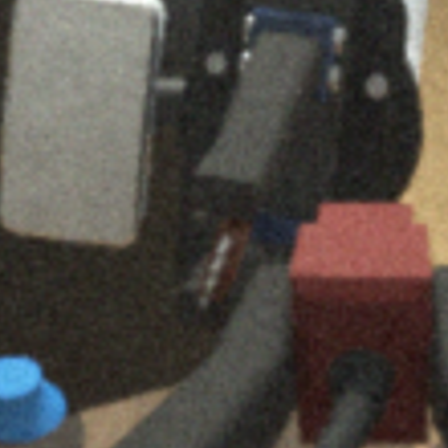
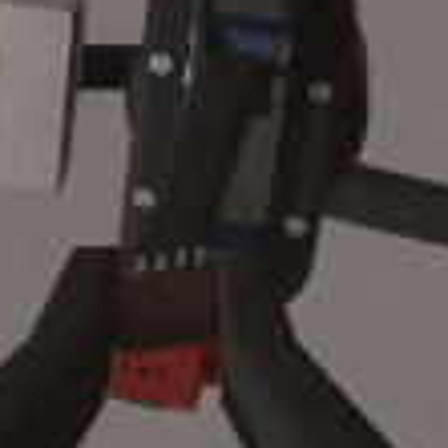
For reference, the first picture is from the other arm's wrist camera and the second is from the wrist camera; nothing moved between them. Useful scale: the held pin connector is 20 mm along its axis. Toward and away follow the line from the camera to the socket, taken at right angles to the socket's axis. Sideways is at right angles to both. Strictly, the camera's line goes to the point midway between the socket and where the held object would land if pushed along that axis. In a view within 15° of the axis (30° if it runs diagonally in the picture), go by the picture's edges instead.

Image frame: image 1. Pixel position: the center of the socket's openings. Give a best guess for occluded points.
(368, 269)
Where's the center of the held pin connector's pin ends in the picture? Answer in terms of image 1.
(210, 280)
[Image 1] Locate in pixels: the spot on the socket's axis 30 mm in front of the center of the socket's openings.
(373, 180)
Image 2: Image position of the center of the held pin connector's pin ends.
(171, 254)
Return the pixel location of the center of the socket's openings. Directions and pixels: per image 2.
(134, 369)
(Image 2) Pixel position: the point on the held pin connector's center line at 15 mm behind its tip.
(167, 314)
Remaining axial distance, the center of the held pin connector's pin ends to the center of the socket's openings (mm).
2.1 mm
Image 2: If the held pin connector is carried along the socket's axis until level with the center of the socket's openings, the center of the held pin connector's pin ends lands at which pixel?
(174, 247)
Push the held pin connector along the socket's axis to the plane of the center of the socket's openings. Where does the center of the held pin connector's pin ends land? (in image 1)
(207, 287)
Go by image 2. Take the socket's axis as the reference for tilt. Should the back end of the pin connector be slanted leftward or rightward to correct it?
It should be slanted leftward.
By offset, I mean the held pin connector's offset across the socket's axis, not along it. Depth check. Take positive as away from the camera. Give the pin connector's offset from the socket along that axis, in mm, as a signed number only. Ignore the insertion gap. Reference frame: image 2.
-20.8
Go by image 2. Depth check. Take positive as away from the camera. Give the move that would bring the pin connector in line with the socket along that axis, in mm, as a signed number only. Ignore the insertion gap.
+20.8
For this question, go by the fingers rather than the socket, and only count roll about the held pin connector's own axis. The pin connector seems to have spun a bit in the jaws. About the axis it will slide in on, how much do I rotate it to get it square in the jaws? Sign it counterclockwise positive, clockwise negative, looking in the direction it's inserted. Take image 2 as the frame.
-12°
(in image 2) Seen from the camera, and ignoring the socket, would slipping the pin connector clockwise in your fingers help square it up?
Yes
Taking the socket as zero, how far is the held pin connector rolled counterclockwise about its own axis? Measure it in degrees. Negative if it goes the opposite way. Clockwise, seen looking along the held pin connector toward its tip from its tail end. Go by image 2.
19
